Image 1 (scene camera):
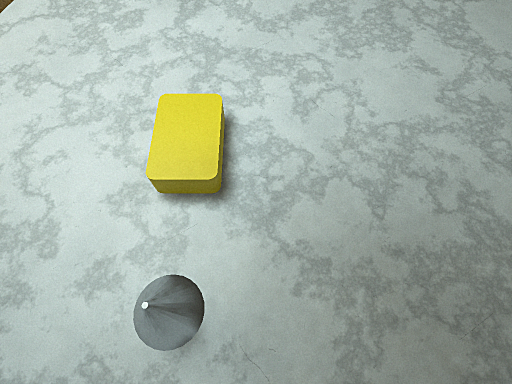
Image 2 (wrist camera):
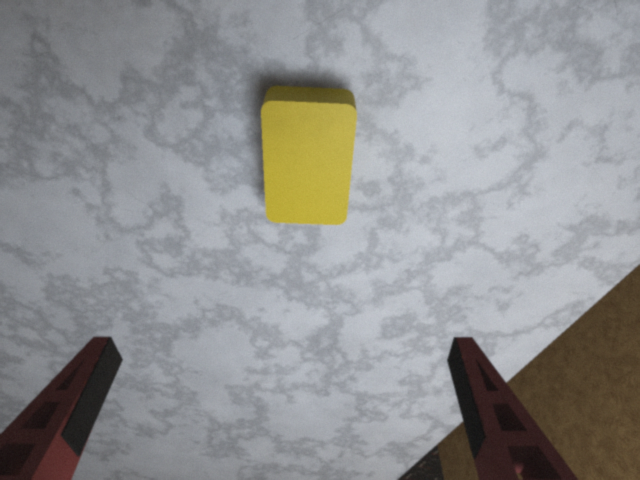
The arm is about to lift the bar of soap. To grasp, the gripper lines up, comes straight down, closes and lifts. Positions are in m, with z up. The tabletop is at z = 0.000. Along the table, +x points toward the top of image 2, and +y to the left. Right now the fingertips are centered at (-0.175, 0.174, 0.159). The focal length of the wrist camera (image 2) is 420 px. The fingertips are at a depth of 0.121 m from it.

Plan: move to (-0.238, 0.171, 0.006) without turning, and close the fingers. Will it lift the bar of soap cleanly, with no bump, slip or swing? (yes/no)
no

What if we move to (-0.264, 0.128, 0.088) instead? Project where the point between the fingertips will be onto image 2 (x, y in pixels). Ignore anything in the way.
(385, 341)

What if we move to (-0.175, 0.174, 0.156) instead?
(283, 339)

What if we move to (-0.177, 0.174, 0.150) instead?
(285, 327)

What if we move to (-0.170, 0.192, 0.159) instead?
(216, 336)
